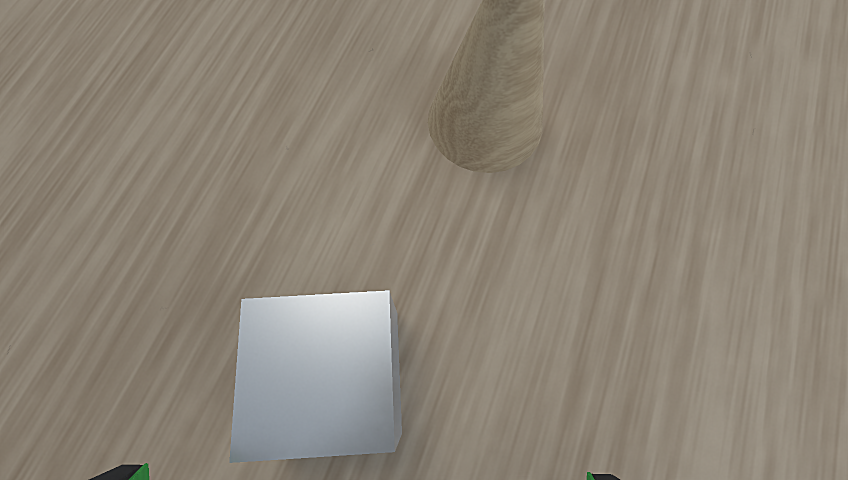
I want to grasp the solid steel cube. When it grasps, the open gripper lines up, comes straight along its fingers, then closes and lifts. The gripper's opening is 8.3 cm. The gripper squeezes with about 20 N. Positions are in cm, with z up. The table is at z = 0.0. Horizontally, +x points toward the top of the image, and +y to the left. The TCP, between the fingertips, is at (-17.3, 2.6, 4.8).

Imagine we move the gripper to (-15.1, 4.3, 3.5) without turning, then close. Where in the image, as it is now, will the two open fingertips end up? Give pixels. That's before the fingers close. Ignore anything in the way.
(133, 354) and (485, 361)

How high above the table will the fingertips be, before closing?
3.5 cm

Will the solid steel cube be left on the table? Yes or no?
No

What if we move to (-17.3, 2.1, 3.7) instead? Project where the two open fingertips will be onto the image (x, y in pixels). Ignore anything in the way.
(205, 462) and (593, 470)

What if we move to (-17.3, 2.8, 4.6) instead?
(146, 469) and (572, 478)
